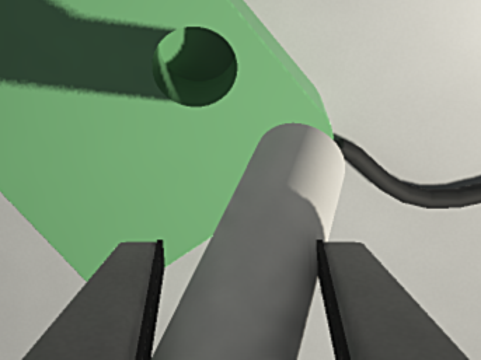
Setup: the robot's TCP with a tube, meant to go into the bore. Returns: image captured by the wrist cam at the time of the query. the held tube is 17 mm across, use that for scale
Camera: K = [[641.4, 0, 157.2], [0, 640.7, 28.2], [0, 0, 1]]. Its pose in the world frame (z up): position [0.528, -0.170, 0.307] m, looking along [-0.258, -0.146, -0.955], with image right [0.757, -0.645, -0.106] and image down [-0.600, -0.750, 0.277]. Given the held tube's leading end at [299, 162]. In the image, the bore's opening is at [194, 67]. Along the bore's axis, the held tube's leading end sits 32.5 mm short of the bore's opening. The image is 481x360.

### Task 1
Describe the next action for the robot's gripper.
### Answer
Tilt the tube's rear end 17° right and 5° toward the camera, pivoting on its tip. Move the tube 21.3 mm left and 8.5 mm toward the camera. Then guide it straight in.
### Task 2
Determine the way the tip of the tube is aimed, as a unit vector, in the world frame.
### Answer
[0.29, -0.11, -0.95]
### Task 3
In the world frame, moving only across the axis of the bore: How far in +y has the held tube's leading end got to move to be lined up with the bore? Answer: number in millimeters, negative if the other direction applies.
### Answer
19.4
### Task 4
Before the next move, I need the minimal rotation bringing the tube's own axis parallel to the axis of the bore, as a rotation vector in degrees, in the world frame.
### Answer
[6, 17, 0]
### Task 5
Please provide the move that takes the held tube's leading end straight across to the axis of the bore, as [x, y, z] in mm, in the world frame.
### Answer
[-12.2, 19.4, 0.0]
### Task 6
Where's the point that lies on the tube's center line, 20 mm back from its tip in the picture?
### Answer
[275, 226]
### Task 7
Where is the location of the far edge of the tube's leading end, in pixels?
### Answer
[301, 199]
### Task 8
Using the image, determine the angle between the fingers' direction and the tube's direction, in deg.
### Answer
18°
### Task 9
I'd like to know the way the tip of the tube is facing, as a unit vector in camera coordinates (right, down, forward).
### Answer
[0.39, -0.36, 0.85]
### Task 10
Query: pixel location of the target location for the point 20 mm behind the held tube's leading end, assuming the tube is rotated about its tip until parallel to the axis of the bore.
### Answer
[312, 220]
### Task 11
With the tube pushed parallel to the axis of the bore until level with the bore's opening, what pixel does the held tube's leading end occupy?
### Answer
[285, 97]
